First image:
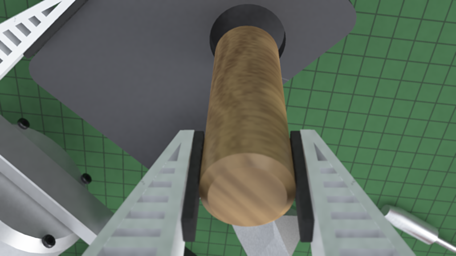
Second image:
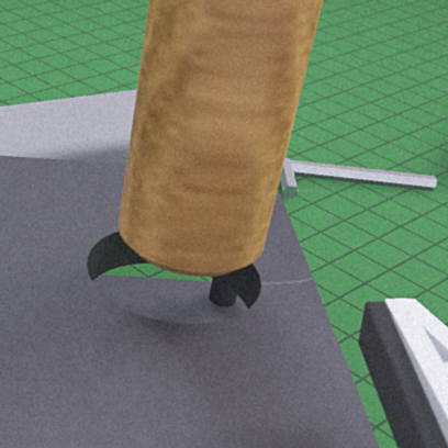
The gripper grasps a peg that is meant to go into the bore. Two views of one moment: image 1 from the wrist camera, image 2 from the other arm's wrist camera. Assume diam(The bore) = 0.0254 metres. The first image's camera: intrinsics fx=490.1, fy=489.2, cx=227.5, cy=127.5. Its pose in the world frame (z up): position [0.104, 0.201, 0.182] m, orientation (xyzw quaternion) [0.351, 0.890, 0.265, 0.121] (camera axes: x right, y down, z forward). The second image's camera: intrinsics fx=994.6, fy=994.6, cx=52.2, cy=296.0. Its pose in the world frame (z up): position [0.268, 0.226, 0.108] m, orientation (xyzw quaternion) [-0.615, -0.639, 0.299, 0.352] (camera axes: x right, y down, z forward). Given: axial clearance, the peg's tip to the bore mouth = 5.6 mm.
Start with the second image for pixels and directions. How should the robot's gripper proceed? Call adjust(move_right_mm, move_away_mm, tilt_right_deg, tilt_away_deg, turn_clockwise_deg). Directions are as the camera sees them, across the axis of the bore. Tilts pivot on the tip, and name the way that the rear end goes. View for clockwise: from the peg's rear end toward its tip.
adjust(-1.4, 1.1, 0, 0, 0)
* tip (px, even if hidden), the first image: (246, 53)
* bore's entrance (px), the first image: (247, 40)
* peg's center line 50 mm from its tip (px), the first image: (247, 142)
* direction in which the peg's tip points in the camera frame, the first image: [0.03, -0.56, 0.83]
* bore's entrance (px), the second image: (173, 271)
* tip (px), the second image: (188, 244)
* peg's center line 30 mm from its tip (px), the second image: (227, 38)
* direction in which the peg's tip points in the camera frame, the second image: [-0.08, 0.82, 0.57]
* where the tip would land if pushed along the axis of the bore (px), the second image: (182, 277)
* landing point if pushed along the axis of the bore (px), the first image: (246, 45)
